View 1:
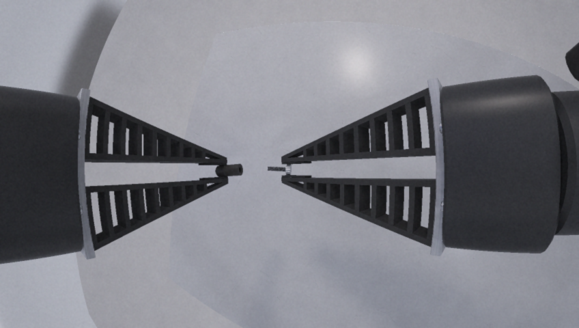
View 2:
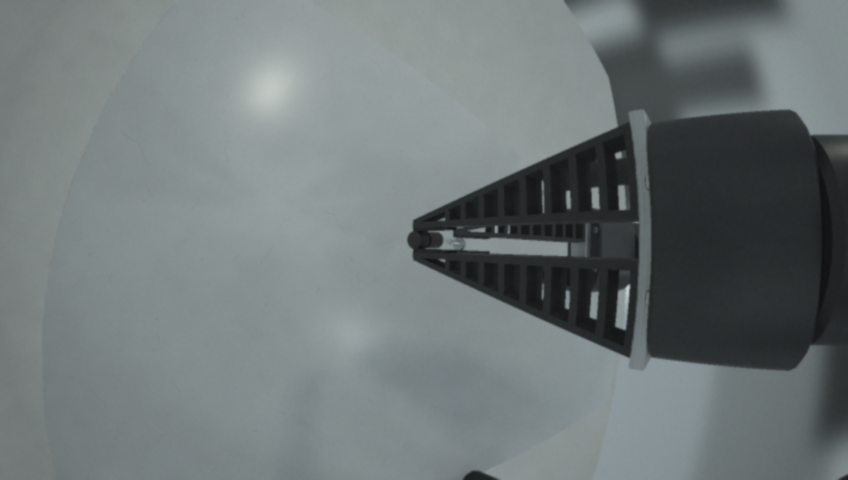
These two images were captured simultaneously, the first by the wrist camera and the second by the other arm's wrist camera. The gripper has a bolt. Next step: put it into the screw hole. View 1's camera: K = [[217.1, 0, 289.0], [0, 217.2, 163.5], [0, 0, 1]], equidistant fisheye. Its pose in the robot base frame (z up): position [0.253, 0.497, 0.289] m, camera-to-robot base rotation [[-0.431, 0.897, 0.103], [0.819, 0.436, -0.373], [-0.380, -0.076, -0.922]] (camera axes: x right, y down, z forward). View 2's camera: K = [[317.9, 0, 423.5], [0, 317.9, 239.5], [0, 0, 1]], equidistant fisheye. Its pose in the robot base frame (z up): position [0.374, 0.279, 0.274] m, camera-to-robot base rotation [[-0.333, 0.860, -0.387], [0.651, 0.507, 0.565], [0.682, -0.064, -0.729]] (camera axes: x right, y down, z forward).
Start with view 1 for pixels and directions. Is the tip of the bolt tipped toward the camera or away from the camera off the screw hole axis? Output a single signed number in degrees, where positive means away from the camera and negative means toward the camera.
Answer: -4
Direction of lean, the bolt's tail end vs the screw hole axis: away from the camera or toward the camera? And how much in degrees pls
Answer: away, 4°
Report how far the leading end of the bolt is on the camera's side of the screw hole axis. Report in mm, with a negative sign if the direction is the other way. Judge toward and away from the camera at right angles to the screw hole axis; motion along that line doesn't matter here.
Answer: -7.1
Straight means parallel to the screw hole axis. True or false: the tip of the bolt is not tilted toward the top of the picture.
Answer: False
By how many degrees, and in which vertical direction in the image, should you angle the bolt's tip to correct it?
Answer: 7° down
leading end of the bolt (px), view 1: (267, 168)
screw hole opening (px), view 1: (240, 169)
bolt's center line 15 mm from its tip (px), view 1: (285, 169)
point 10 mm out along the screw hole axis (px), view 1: (251, 168)
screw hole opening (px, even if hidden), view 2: (436, 240)
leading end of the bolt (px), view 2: (447, 240)
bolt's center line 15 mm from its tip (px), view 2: (457, 243)
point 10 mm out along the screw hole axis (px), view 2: (445, 240)
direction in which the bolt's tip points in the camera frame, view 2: [-0.55, -0.12, -0.83]
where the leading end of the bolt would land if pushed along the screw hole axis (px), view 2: (427, 241)
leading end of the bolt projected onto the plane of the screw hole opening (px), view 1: (244, 170)
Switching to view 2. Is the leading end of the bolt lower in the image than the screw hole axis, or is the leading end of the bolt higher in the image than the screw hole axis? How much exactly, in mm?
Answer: lower, 0.6 mm
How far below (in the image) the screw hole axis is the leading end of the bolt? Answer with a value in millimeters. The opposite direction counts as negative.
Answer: +0.6
